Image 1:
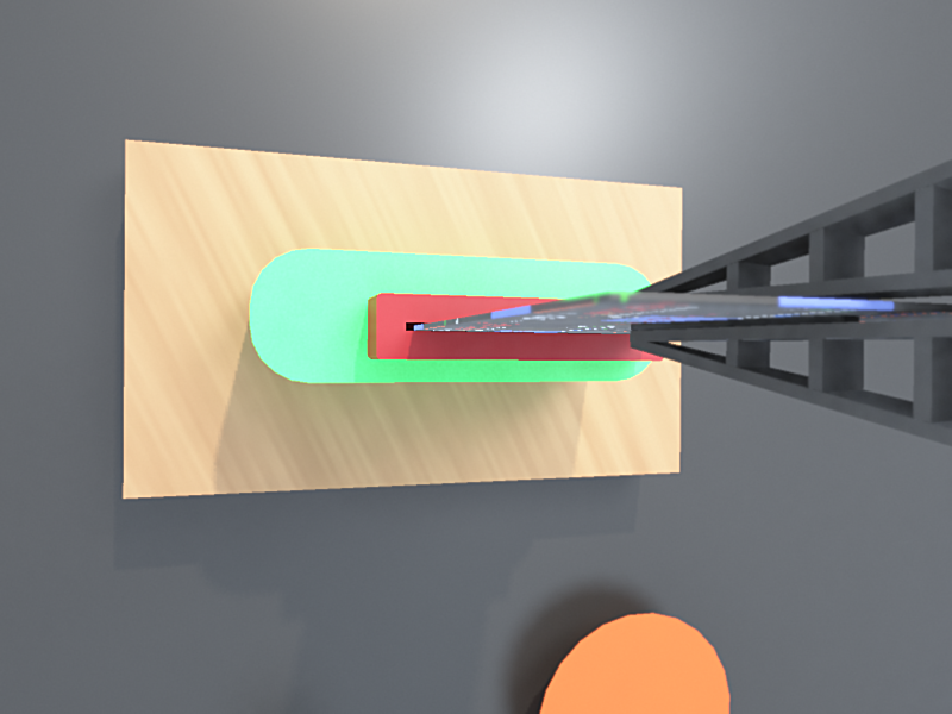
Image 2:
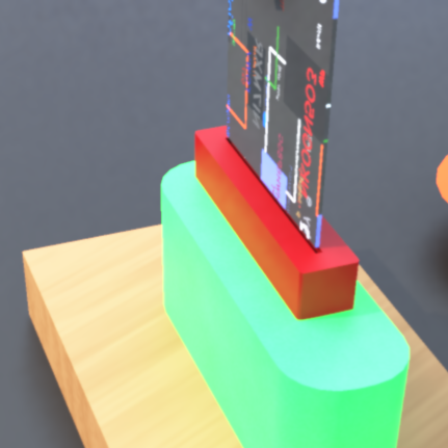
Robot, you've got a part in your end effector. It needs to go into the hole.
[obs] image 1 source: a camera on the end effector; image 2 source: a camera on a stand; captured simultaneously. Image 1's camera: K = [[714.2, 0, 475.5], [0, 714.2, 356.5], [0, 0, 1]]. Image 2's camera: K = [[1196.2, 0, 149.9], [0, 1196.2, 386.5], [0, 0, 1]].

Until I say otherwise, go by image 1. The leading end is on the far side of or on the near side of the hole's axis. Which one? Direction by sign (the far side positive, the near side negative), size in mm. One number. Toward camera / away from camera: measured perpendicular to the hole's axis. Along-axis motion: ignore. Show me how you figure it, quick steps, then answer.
Image 1: leading end at (535, 330), hole at (529, 328)
Image 2: leading end at (269, 187), hole at (270, 191)
Let g be the gap along the axis, d the offset away from image 1's camera, and s the offset downward in image 1
s ≈ 0.4 mm
In image 1 it looks 1.3 mm out along the axis: 0.37 g + 0.93 d = 1.3
In image 2 it looks 0.8 mm out along the axis: 0.86 g + 0.44 d + 0.25 s = 0.8
Solving: g = 0.1 mm, d = 1.3 mm
Final answer: 1.3
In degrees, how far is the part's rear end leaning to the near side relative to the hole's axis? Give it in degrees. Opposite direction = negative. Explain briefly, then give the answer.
If it were straight, the part would be seen about 22° from end-on
It's seen about 22° from end-on
Its rear end leans 22 - 22 = 0°
Final answer: 0
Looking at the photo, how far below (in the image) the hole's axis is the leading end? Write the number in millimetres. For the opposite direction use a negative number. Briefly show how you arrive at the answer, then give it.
Leading end at (535, 330), hole at (529, 328)
Gap along the axis ≈ 0.2 mm
Pushed straight in, it lands at (535, 330)
Its miss has a component of 1.9 px toward the bottom of the picture
Scale that way ≈ 4.58 px/mm
Offset = 1.9 / 4.58 = 0.4 mm
Final answer: 0.4
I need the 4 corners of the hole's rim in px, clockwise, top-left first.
(408, 322), (638, 327), (638, 334), (408, 330)
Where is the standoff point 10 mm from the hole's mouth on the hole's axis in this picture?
(547, 327)
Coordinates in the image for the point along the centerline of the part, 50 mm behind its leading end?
(658, 319)
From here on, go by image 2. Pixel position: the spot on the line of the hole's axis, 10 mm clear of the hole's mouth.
(272, 152)
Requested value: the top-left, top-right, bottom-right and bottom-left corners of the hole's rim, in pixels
(225, 139), (232, 138), (321, 250), (314, 252)
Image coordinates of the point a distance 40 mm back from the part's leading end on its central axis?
(277, 21)
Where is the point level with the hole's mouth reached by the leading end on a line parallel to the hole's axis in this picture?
(269, 188)
